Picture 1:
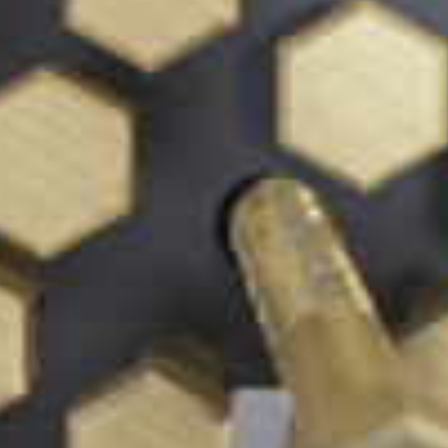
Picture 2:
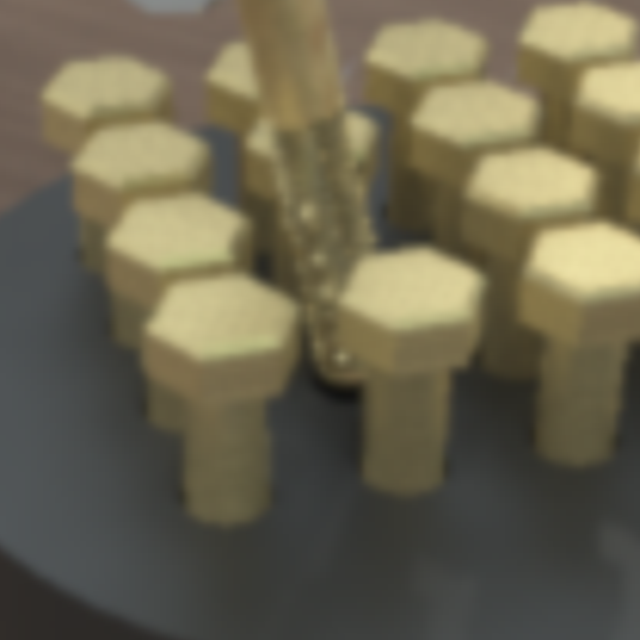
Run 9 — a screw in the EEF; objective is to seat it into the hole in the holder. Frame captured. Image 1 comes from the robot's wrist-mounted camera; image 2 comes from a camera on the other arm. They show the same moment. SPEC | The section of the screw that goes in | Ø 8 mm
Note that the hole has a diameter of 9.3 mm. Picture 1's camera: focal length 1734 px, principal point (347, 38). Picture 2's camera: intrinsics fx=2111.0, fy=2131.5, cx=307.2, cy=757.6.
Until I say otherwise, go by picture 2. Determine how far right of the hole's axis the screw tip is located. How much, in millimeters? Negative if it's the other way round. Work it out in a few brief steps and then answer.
Tip at (356, 361), hole at (354, 380)
Gap along the axis ≈ 3.2 mm
Pushed straight in, it lands at (356, 388)
Its miss has a component of 1.7 px right
Scale that way ≈ 9.64 px/mm
Offset = 1.7 / 9.64 = 0.2 mm
Answer: 0.2

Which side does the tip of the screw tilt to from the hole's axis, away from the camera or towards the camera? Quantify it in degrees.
Away, 3°

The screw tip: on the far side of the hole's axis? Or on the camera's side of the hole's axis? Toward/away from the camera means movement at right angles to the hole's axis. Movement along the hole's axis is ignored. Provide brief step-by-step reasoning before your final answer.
Picture 2: tip at (356, 361), hole at (354, 380)
Picture 1: tip at (277, 221), hole at (267, 226)
Let g be the gap along the axis, d the offset away from picture 2's camera, and s the offset to the right in picture 2
s ≈ 0.2 mm
In picture 2 it looks 1.9 mm out along the axis: 0.85 g + 0.53 d = 1.9
In picture 1 it looks -0.6 mm out along the axis: 0.22 g + 0.79 d - 0.57 s = -0.6
Solving: g = 3.2 mm, d = -1.5 mm
Answer: Camera's side

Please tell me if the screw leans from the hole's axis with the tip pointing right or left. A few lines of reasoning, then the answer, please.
Tip at (356, 361)
30 mm back along its center line: (299, 91)
If it were straight, that would be at (364, 78)
The difference has a component of 64.6 px left
At about 10.78 px/mm, that's 64.6 / 10.78 = 6.0 mm
Its rear end leans asin(6.0 / 30) = 12° that way, so its tip points right
Answer: Right
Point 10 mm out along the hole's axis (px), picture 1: (261, 253)
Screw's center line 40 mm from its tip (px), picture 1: (363, 429)
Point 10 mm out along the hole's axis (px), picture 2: (357, 294)
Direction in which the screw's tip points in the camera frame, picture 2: [0.19, 0.70, 0.69]
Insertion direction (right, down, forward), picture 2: [-0.01, 0.74, 0.67]
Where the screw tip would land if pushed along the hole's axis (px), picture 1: (279, 213)

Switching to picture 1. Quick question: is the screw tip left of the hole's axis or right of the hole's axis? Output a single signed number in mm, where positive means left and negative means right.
-1.0

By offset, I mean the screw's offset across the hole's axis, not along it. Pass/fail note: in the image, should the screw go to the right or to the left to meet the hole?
To the left
